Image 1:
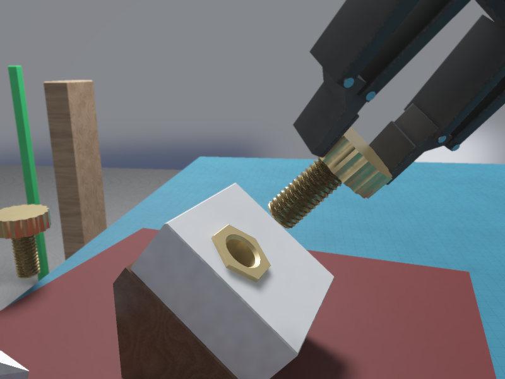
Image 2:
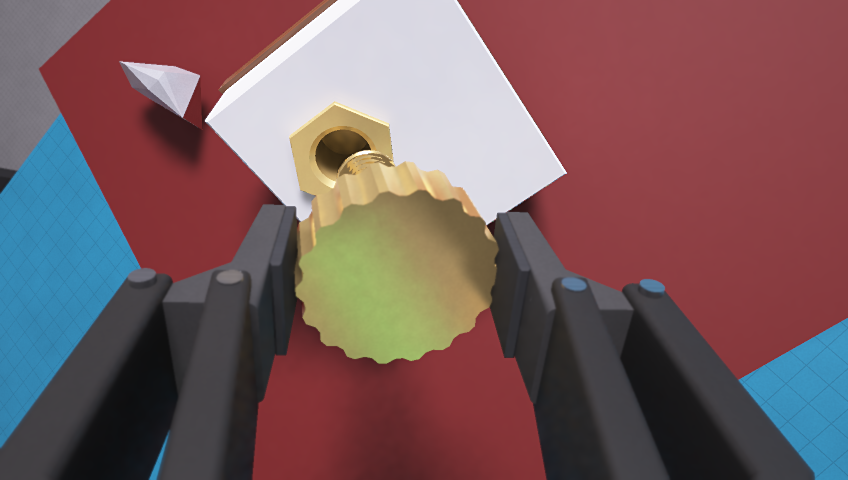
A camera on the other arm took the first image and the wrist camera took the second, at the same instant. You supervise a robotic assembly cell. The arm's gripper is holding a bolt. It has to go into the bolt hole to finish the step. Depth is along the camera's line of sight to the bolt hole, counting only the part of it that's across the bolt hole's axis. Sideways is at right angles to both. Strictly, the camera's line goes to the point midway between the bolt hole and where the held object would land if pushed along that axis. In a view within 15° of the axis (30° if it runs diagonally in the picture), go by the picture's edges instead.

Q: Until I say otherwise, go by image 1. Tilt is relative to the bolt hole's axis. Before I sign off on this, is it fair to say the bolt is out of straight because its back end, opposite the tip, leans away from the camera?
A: Yes
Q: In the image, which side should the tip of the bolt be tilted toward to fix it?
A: Right
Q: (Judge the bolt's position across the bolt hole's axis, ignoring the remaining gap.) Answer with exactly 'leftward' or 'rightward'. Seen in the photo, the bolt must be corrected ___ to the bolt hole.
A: leftward
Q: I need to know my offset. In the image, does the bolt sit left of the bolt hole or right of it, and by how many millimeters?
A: Right of it, 1.8 mm
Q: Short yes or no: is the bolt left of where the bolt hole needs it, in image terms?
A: No
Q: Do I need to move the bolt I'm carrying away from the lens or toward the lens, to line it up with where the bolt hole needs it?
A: I need to move it toward the lens.
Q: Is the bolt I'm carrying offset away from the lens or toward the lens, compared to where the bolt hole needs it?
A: It's offset away from the lens.
